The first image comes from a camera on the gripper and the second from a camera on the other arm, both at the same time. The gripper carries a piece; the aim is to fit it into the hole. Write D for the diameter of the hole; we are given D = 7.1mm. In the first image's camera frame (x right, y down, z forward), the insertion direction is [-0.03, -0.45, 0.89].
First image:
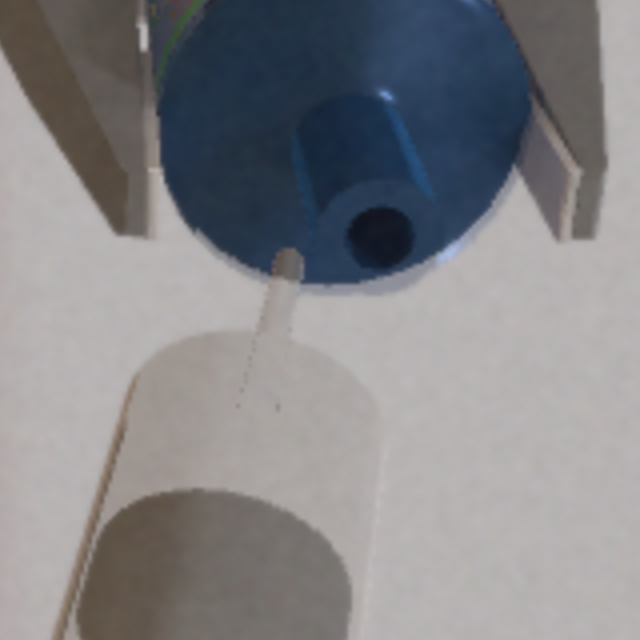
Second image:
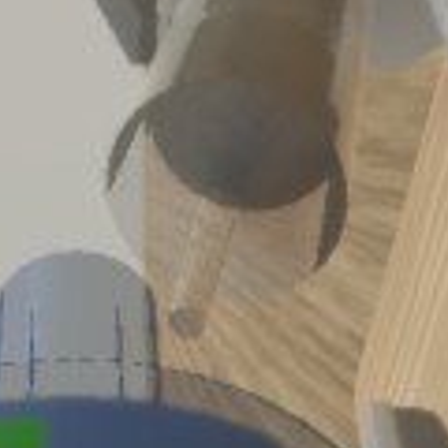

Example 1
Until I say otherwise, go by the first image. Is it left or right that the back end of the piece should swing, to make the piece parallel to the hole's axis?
Right

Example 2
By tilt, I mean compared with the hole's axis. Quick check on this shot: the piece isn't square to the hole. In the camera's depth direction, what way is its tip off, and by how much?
Toward the camera, 8°

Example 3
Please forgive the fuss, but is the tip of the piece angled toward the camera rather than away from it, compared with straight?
Yes
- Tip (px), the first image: (289, 259)
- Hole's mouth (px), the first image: (379, 238)
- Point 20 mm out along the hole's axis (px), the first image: (414, 340)
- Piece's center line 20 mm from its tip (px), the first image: (260, 397)
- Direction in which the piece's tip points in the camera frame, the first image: [0.20, -0.61, 0.77]
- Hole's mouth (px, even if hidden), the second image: (75, 314)
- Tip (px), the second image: (186, 323)
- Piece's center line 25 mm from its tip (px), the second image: (226, 188)
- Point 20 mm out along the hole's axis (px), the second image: (75, 160)
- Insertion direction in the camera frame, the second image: [0.00, 0.46, -0.89]
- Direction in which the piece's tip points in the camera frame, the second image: [-0.22, 0.26, -0.94]
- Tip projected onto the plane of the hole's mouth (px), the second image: (187, 332)
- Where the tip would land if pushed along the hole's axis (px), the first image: (288, 254)
